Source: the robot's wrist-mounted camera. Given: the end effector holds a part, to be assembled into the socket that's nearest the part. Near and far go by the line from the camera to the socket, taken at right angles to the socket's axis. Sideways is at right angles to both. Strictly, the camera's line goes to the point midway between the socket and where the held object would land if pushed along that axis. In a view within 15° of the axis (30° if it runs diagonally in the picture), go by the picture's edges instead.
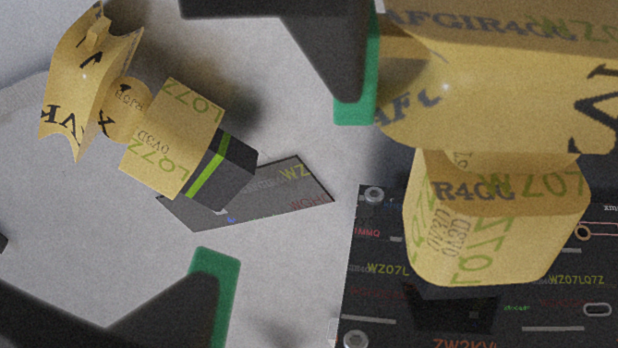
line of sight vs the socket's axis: 28.1°
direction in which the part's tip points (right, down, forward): [-0.05, 0.80, 0.60]
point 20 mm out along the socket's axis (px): [471, 273]
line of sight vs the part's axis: 37.0°
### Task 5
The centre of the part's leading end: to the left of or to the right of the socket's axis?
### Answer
left
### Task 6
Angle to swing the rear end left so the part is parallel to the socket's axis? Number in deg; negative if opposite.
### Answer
+0.6
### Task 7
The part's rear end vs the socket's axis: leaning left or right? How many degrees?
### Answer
right, 0.6°
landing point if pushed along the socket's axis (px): [444, 304]
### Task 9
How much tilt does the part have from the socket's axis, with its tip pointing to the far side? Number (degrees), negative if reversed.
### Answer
-5.4
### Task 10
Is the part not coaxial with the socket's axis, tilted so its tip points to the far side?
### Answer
no
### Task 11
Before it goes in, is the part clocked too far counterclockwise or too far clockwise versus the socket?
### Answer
counterclockwise
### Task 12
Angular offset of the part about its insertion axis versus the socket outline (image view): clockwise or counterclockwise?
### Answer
counterclockwise
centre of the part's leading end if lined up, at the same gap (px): [468, 278]
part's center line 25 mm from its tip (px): [485, 213]
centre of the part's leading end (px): [457, 276]
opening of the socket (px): [454, 306]
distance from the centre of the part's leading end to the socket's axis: 3.2 mm
